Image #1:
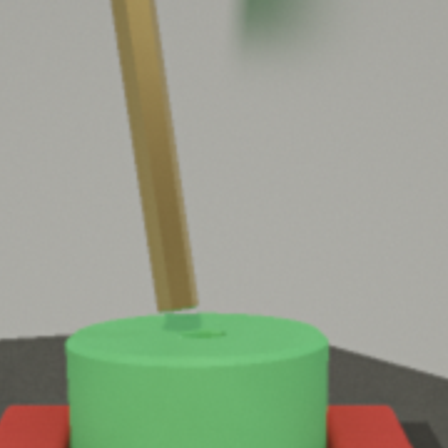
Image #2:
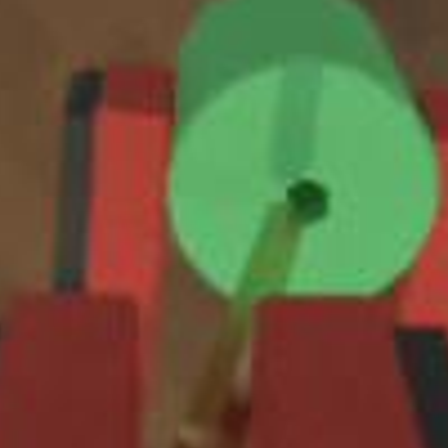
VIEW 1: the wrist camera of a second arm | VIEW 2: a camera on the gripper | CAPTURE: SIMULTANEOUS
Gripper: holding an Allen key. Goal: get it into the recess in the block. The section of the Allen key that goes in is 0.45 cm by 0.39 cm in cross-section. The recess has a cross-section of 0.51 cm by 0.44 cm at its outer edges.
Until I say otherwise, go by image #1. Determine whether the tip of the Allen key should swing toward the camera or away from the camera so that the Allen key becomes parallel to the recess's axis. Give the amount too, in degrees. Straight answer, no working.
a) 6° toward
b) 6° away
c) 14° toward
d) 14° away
b

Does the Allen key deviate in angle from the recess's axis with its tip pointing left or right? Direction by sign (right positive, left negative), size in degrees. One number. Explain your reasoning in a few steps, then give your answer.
Tip at (178, 310)
20 mm back along its center line: (149, 111)
If it were straight, that would be at (174, 106)
The difference has a component of 26.2 px left
At about 10.14 px/mm, that's 26.2 / 10.14 = 2.6 mm
Its rear end leans asin(2.6 / 20) = 7° that way, so its tip points right
=> 7

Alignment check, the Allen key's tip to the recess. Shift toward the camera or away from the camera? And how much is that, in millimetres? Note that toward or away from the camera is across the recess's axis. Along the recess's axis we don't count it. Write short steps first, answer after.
Image #1: tip at (178, 310), recess at (202, 333)
Image #2: tip at (284, 219), recess at (307, 201)
Let g be the gap along the axis, d the offset away from image #1's camera, and s the offset to the right in image #1
s ≈ -2.4 mm
In image #1 it looks 2.5 mm out along the axis: 0.98 g + 0.18 d = 2.5
In image #2 it looks 1.2 mm out along the axis: 0.32 g - 0.91 d + 0.28 s = 1.2
Solving: g = 2.8 mm, d = -1.1 mm
=> Away, 1.1 mm
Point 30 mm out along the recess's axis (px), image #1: (198, 27)
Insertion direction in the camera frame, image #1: [0.01, 0.97, 0.25]
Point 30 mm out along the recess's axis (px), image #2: (330, 311)
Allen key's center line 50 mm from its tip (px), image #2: (235, 364)
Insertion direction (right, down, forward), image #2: [0.01, -0.35, 0.94]
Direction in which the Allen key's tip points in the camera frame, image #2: [0.13, -0.24, 0.96]
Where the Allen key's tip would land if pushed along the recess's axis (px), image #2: (282, 210)
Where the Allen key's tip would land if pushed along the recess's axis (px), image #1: (179, 336)
